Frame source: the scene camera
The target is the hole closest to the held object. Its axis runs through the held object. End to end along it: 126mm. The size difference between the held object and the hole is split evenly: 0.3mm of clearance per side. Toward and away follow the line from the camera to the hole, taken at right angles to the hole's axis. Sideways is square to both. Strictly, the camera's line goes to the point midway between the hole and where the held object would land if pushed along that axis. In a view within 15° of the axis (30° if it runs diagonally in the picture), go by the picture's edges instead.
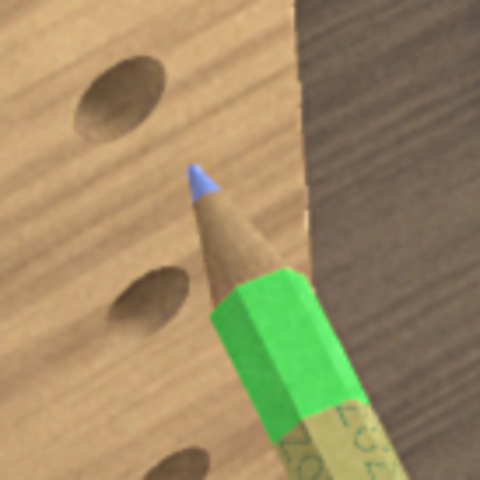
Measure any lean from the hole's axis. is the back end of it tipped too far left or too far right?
left
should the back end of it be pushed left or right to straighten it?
right
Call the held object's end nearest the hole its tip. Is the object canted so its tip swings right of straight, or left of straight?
Right
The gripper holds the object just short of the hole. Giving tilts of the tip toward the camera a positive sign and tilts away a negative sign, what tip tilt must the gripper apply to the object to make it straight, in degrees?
-12°
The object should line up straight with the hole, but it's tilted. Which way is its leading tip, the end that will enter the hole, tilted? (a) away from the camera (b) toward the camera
b
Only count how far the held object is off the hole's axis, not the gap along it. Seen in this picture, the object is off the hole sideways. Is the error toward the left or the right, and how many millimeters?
Toward the right, 0.7 mm
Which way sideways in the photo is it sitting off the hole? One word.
right
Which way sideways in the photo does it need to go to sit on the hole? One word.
left
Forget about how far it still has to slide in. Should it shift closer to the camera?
Yes
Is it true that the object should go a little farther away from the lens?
No
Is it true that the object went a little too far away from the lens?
Yes
